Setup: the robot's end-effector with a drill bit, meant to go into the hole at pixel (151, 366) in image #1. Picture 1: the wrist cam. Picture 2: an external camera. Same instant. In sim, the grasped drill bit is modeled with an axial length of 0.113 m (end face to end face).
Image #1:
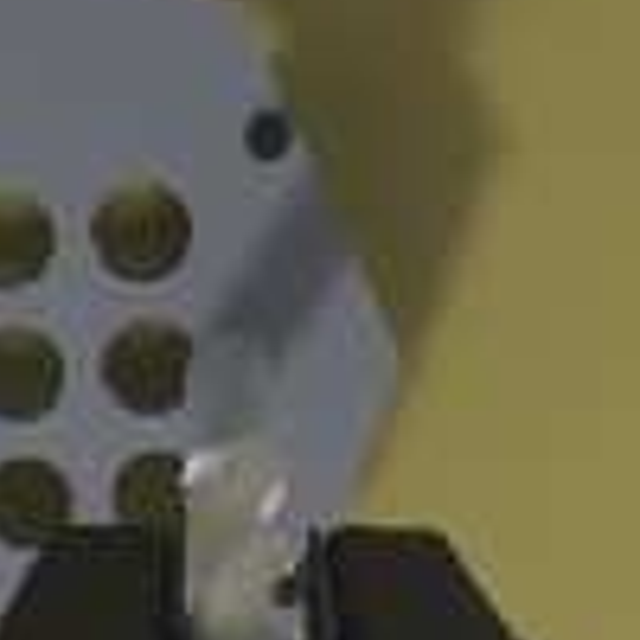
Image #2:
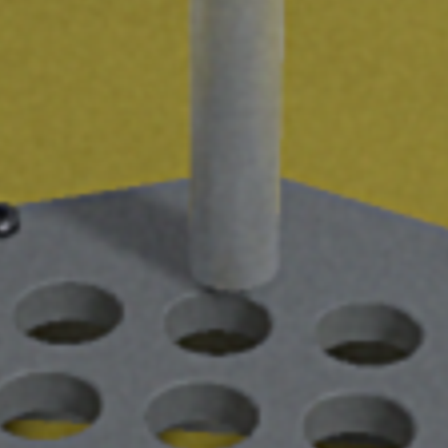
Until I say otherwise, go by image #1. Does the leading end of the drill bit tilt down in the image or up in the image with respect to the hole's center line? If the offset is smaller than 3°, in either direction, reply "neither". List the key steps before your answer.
Leading end at (228,369)
50 mm back along its center line: (234,480)
If it were straight, that would be at (234,480)
The difference has a component of 0.0 px down in the image
At about 9.88 px/mm, that's 0.0 / 9.88 = 0.0 mm
Its rear end leans asin(0.0 / 50) = 0° that way
Answer: neither
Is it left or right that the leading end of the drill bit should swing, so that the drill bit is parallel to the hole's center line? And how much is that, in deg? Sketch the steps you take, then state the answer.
Leading end at (228,369)
50 mm back along its center line: (234,480)
If it were straight, that would be at (234,480)
The difference has a component of 0.0 px left
At about 10.26 px/mm, that's 0.0 / 10.26 = 0.0 mm
Its rear end leans asin(0.0 / 50) = 0° that way
Answer: 0°
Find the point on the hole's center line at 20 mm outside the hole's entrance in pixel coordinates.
(146,405)
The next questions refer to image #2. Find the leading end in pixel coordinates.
(232,271)
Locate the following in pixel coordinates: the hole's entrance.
(217,321)
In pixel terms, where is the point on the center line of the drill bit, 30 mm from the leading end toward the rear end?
(236,45)
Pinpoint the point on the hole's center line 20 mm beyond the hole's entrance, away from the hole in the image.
(219,170)
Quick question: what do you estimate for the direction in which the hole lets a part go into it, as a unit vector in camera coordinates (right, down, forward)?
[-0.02, 0.87, 0.50]
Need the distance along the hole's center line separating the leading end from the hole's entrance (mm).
0.1 mm
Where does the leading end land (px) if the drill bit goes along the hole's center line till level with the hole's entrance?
(232,272)
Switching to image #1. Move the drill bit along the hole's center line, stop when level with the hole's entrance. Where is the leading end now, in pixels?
(228,369)
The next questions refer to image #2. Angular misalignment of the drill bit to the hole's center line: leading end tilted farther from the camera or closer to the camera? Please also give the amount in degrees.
0°
